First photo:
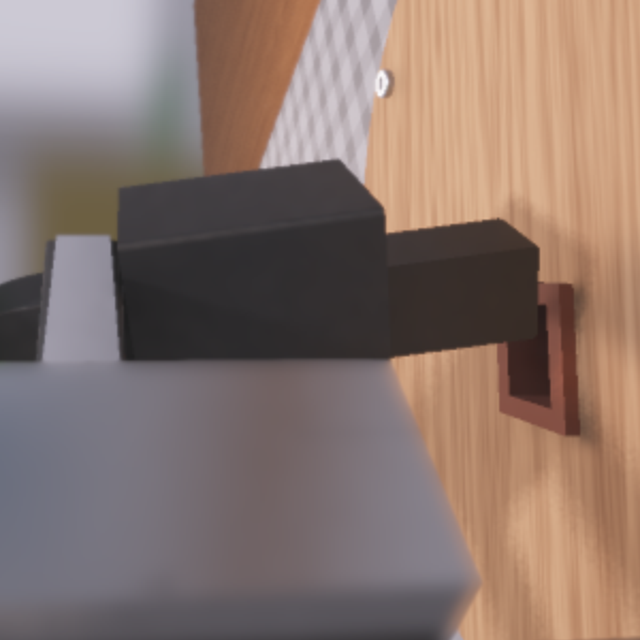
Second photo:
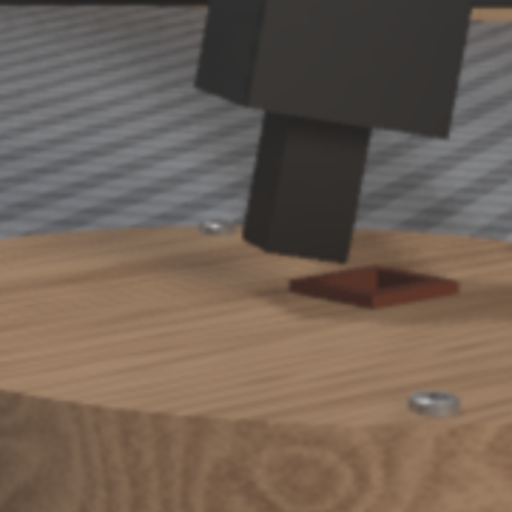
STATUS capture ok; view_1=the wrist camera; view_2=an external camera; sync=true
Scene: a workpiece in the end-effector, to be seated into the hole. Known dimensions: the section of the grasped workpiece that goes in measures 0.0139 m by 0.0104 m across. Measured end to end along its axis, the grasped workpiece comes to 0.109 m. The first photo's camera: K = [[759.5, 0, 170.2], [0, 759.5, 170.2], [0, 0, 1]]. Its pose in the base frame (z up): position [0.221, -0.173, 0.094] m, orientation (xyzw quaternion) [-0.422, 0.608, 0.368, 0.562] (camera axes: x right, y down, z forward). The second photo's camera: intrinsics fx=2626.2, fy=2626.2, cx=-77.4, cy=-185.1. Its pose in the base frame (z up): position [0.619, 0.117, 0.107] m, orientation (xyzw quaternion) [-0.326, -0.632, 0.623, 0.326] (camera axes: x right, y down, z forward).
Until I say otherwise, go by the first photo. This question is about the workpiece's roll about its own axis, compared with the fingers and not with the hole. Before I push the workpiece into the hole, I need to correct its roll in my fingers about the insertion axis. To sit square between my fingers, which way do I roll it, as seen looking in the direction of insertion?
Clockwise
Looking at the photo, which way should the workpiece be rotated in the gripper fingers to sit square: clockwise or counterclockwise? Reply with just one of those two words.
clockwise
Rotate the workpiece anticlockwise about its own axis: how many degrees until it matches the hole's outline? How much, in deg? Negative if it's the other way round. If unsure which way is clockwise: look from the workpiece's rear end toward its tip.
24.4
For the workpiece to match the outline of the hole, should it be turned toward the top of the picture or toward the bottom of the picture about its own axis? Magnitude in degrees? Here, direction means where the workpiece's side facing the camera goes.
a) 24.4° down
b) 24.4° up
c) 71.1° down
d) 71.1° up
b
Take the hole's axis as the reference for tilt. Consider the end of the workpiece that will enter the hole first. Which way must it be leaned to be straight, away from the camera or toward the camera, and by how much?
Away from the camera, 6.3°
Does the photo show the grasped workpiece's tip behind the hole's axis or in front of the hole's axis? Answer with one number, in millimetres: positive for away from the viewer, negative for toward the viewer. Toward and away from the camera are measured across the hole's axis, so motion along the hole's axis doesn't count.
-7.6
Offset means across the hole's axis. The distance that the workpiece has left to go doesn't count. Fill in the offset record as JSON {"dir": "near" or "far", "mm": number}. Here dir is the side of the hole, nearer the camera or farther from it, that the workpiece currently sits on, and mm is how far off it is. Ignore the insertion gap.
{"dir": "near", "mm": 7.6}
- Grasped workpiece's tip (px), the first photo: (520, 276)
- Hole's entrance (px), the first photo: (527, 351)
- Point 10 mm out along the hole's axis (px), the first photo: (462, 351)
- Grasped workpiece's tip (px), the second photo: (293, 252)
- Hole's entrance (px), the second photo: (374, 279)
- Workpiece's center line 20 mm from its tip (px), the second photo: (316, 128)
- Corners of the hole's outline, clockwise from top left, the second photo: (316, 280), (377, 269), (431, 279), (370, 290)
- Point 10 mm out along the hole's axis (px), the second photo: (374, 216)
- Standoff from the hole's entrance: 4.6 mm
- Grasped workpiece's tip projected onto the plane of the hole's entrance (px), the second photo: (293, 281)
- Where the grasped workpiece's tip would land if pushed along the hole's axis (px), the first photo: (551, 276)
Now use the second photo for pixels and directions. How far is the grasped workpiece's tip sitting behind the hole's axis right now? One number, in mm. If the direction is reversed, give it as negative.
-3.9
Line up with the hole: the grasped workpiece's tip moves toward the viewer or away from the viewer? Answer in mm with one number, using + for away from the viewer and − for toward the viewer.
3.9
